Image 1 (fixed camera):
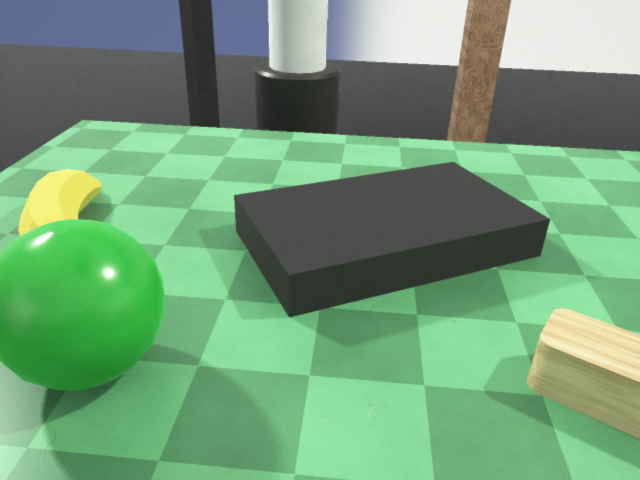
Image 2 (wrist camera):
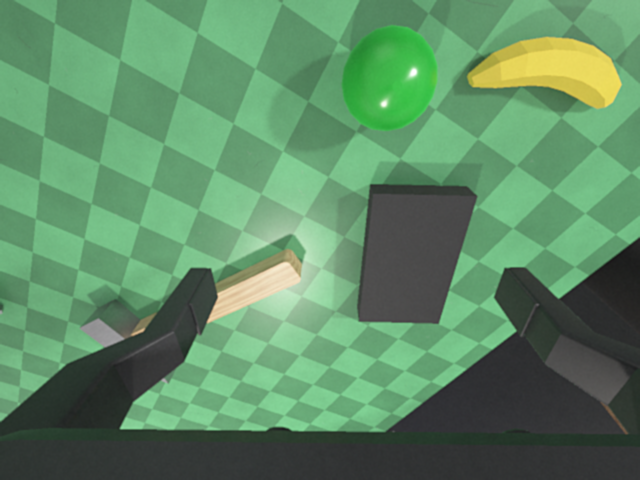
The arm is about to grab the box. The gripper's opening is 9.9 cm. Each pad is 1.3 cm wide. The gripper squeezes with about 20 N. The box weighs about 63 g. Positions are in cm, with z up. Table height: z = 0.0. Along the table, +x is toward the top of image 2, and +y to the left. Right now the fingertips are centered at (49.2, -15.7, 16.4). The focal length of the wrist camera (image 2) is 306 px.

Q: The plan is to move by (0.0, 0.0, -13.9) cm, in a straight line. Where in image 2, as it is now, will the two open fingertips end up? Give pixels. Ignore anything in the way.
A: (273, 163) and (407, 162)

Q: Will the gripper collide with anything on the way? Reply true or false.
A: false

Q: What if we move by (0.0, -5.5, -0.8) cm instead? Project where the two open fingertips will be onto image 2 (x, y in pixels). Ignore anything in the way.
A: (367, 270) and (638, 270)

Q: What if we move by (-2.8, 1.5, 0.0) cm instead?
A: (191, 337) and (439, 338)

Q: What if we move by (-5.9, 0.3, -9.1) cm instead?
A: (265, 265) and (405, 265)

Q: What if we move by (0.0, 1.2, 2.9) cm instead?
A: (139, 349) and (506, 351)
